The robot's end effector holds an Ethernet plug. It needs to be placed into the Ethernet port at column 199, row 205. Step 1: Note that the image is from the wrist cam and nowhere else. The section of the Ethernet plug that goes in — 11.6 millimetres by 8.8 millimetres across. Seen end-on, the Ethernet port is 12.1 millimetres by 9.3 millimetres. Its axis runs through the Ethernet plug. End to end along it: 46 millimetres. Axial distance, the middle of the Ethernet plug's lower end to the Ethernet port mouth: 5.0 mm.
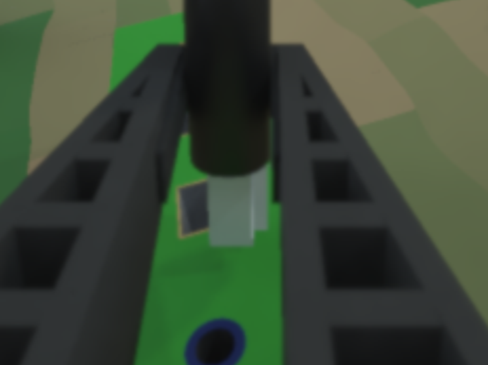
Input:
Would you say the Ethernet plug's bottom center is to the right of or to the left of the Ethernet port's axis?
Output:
Right
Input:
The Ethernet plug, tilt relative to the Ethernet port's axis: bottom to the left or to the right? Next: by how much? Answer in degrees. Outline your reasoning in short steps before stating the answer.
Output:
Bottom at (233, 219)
30 mm back along its center line: (229, 54)
If it were straight, that would be at (190, 61)
The difference has a component of 39.4 px to the right
At about 6.89 px/mm, that's 39.4 / 6.89 = 5.7 mm
Its rear end leans asin(5.7 / 30) = 11° that way, so its bottom points to the left
Final answer: Left, 11°
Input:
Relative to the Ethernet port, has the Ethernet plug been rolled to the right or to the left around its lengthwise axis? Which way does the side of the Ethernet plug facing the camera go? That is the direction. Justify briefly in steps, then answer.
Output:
Across its bottom, its midline runs from (206, 219) to (260, 219)
Matched to the Ethernet port, that would run from (206, 223) to (260, 216)
So it's rolled about 10° to the left
Final answer: Left
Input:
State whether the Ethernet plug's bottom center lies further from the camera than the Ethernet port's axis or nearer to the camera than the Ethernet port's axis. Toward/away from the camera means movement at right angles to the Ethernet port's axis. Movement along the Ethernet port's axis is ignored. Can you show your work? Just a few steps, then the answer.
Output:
Bottom at (233, 219), Ethernet port at (199, 205)
Gap along the axis ≈ 5.0 mm
Pushed straight in, it lands at (239, 243)
Its miss has a component of 48.9 px nearer to the camera
Scale that way ≈ 4.16 px/mm
Offset = 48.9 / 4.16 = 11.8 mm
Final answer: Nearer
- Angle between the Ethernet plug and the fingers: 90°
